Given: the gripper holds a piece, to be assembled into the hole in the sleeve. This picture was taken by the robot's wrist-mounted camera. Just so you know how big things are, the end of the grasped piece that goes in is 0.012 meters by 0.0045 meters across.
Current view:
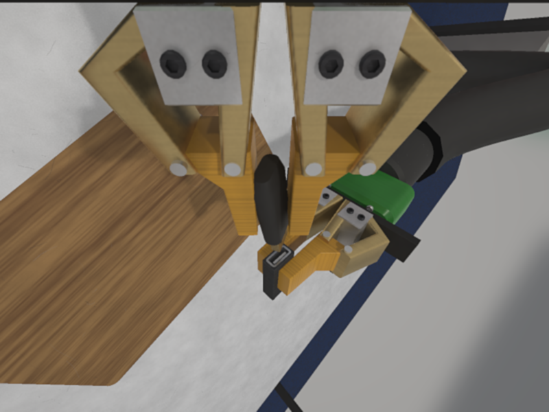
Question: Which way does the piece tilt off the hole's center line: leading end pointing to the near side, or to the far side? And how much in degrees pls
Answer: 8.4° to the far side
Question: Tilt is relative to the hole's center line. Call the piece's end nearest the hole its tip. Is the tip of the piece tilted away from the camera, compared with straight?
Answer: Yes
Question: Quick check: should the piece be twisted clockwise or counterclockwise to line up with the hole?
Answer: clockwise
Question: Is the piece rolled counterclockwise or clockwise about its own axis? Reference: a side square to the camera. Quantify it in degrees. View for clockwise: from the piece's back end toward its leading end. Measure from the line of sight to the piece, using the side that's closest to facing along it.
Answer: 29.3° clockwise
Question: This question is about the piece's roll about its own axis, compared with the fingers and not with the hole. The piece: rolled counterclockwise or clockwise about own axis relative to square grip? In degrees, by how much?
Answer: 20.7° clockwise
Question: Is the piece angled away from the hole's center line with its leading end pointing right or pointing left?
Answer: Right
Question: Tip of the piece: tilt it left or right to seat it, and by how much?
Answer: Left by 7.1°
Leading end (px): [279, 240]
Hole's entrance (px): [278, 255]
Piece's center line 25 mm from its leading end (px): [274, 212]
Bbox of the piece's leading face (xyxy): [271, 229, 287, 252]
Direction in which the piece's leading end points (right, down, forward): [0.11, 0.57, 0.82]
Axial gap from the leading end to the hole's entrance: 13.9 mm
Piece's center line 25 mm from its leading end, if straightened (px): [282, 206]
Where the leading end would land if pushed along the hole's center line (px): [278, 255]
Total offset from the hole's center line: 0.1 mm
